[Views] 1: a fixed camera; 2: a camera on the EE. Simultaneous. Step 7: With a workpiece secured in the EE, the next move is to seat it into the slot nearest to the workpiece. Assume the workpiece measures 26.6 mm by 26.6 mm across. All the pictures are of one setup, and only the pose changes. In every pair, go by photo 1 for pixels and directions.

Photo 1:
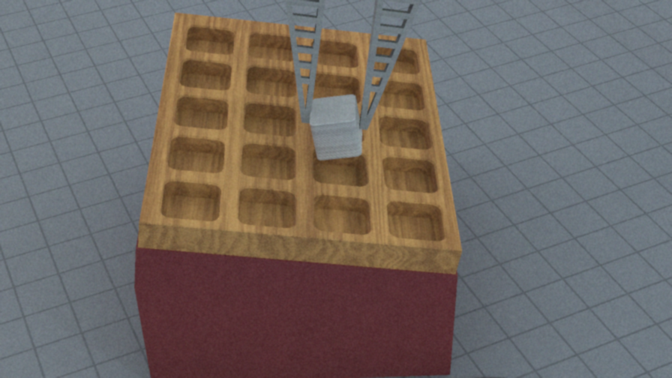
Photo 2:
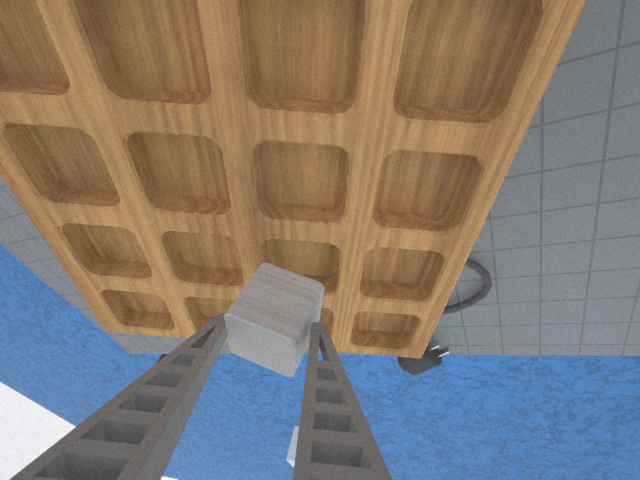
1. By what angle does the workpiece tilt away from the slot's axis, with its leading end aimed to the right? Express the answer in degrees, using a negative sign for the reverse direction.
16.9
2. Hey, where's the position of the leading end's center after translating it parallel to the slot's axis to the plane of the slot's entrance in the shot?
[336, 164]

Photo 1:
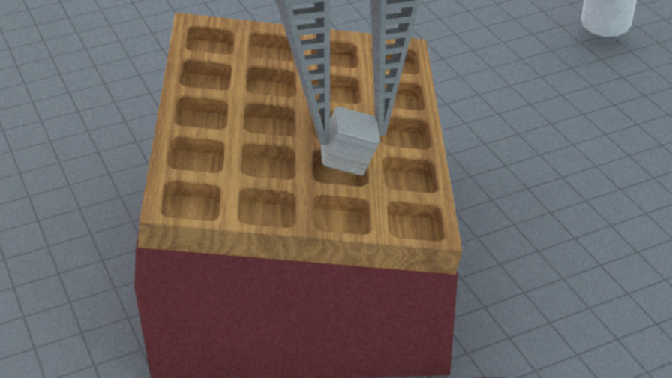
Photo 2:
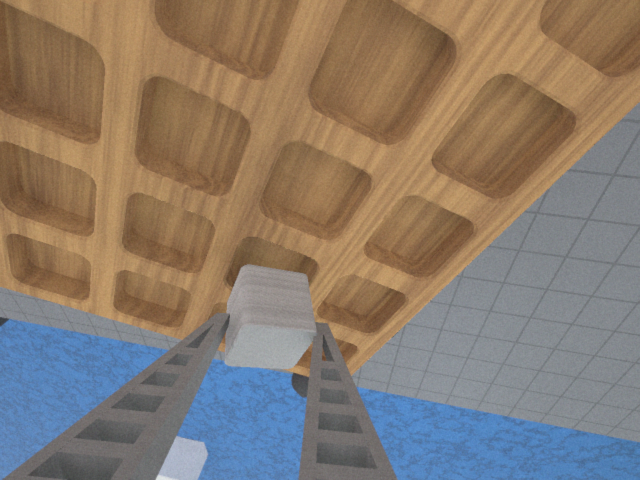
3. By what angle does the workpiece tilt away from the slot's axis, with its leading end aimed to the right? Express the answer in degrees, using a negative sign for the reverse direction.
-12.5
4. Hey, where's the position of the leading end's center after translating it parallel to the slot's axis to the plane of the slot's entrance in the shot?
[340, 167]

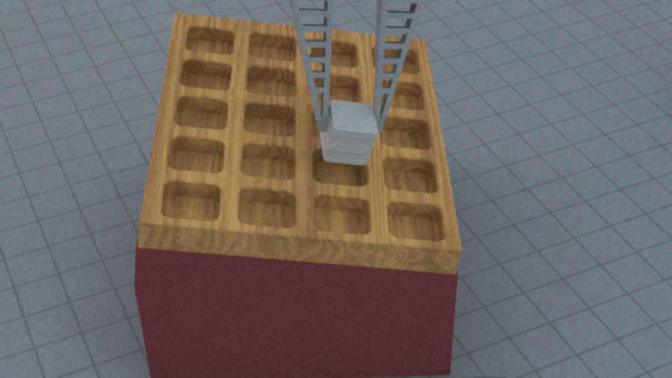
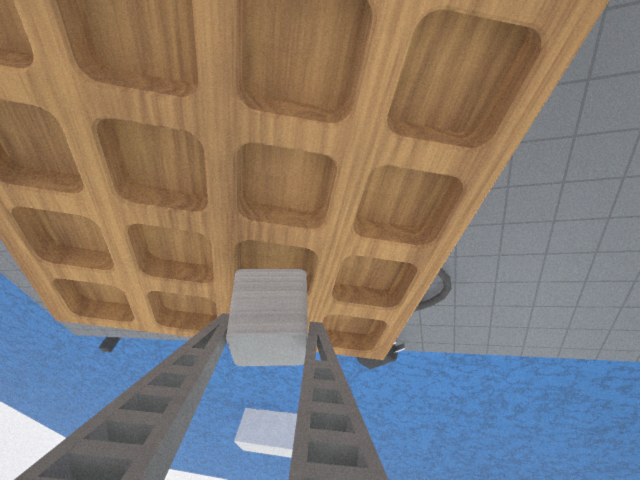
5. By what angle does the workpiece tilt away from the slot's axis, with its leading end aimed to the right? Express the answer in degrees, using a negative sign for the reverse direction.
-6.1
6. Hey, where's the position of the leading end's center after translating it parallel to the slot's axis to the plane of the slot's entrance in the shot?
[340, 163]

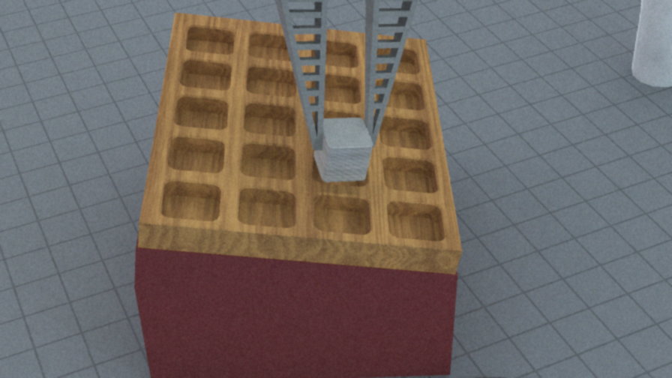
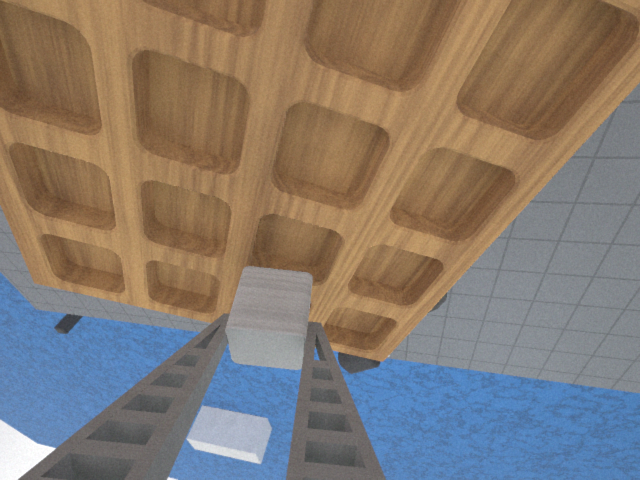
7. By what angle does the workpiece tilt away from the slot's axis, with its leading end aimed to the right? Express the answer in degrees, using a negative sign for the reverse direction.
-1.0
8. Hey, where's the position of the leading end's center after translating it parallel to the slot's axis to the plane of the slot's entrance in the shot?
[337, 179]

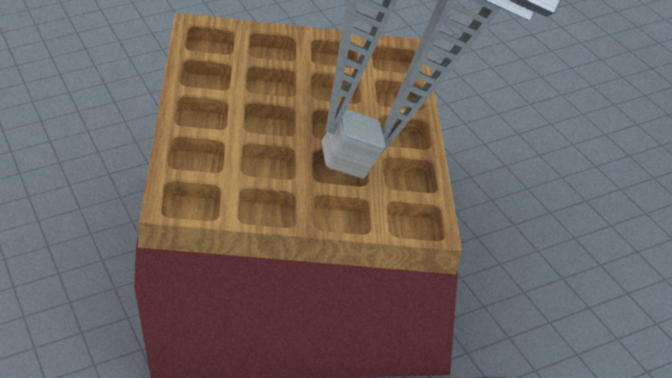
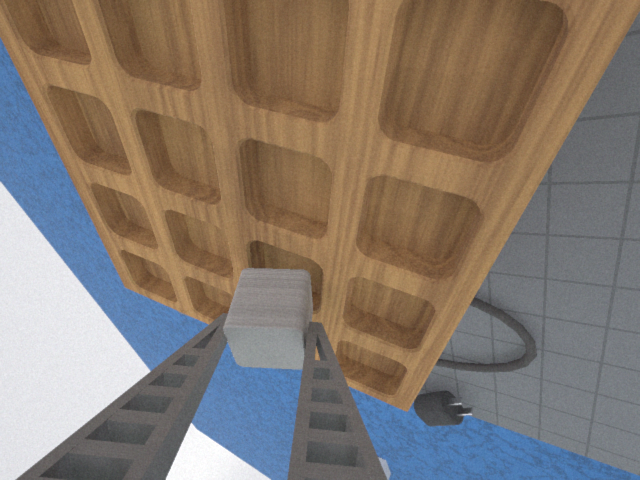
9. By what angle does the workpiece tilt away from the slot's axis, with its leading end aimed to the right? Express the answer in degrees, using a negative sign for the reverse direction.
-18.8
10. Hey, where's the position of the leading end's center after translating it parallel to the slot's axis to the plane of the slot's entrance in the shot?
[341, 167]

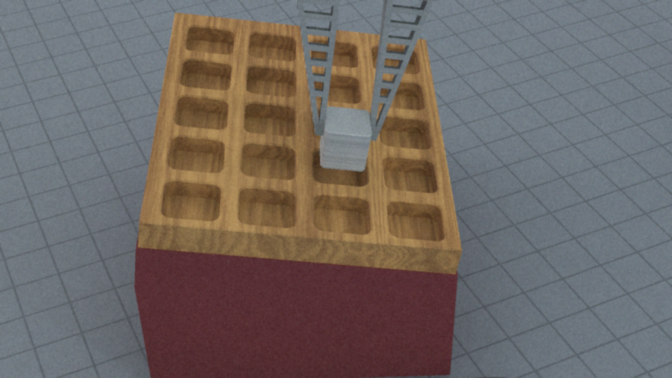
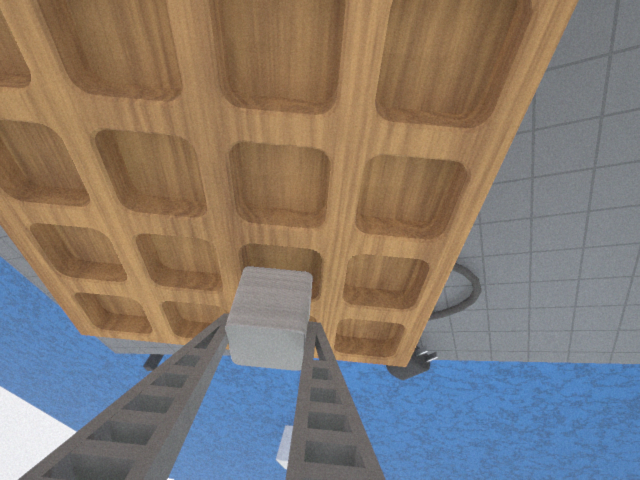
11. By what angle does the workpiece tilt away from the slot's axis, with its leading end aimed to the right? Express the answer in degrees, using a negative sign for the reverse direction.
0.0
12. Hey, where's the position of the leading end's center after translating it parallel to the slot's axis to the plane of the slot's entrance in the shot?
[340, 166]
